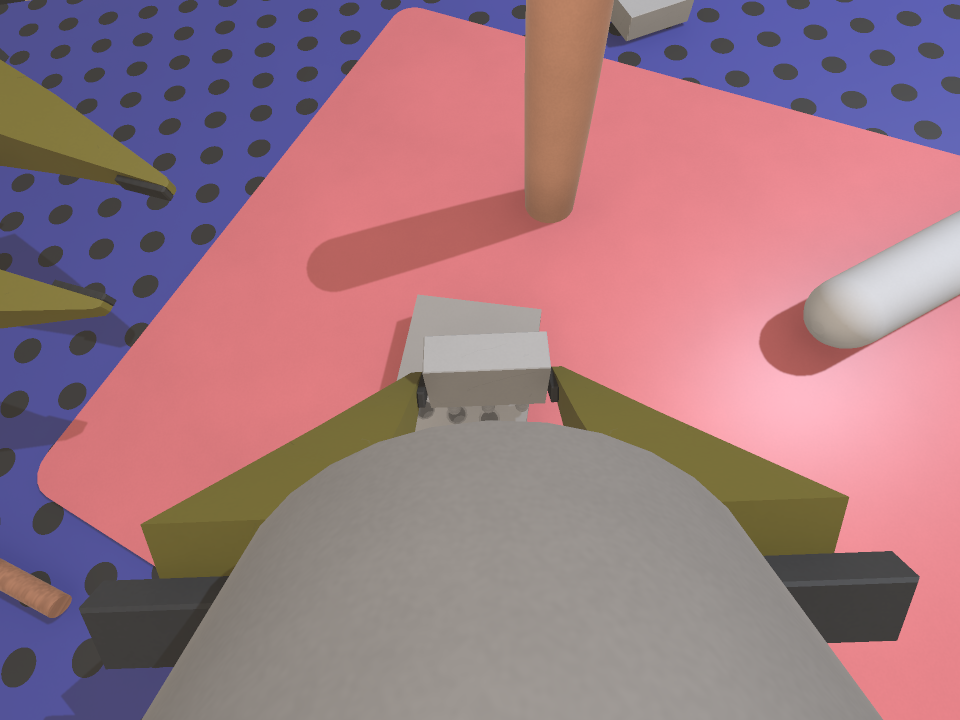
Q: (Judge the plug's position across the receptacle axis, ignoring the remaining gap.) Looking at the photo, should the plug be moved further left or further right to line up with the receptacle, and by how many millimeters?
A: Further left, 11.5 mm
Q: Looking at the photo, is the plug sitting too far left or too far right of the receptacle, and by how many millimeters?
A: Too far right, 11.5 mm
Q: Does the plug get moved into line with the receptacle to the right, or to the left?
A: left
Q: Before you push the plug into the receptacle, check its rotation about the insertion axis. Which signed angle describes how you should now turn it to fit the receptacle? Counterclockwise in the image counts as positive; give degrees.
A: -12°
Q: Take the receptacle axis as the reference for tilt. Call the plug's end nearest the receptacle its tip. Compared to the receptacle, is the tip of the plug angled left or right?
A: Left.
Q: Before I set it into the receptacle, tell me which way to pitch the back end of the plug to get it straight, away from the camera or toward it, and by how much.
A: Toward the camera by 10°
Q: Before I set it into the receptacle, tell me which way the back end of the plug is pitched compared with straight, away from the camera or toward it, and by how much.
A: Away from the camera by 10°
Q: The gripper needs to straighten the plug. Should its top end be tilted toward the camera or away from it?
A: toward
